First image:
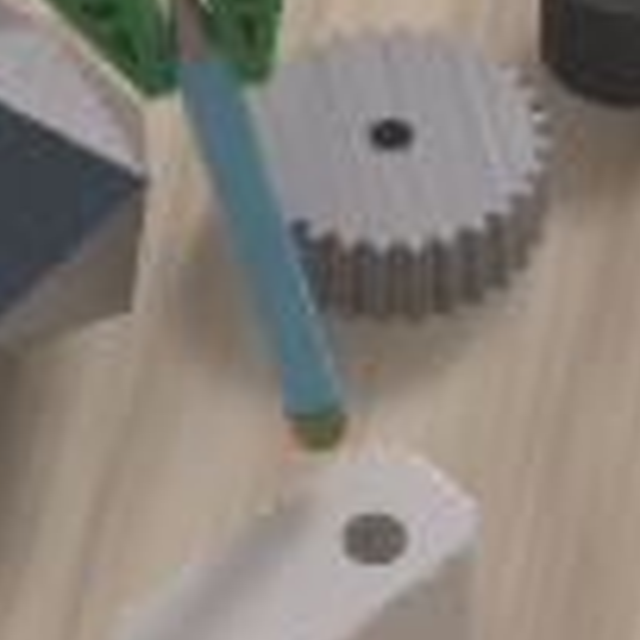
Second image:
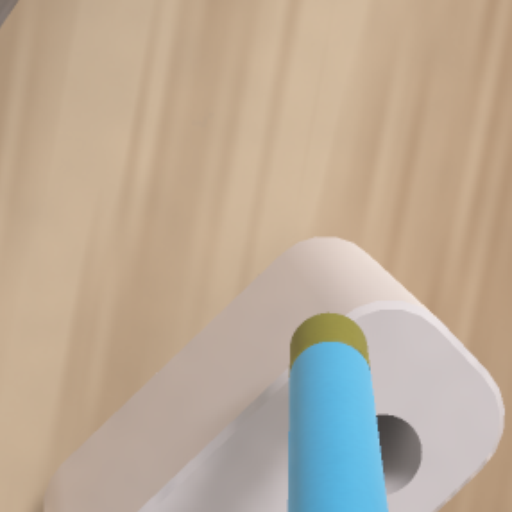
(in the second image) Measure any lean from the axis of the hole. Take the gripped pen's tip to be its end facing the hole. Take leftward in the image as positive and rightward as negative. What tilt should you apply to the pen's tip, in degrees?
10°
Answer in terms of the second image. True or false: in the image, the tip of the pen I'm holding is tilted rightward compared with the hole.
True
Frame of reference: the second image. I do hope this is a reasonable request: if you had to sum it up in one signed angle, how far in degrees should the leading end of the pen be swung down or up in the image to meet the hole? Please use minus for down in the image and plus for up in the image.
-4°
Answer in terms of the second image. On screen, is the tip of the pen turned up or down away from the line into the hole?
up
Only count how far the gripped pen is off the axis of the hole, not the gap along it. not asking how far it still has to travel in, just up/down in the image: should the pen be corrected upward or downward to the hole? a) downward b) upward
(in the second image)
a
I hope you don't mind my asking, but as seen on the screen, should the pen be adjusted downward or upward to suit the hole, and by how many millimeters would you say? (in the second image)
Downward, 14.1 mm
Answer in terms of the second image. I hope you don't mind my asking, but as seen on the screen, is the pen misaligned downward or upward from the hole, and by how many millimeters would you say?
Upward, 14.1 mm
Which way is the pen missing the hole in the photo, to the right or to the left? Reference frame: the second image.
It's missing it to the left.
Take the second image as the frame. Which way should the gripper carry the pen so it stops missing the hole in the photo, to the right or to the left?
It should carry it to the right.
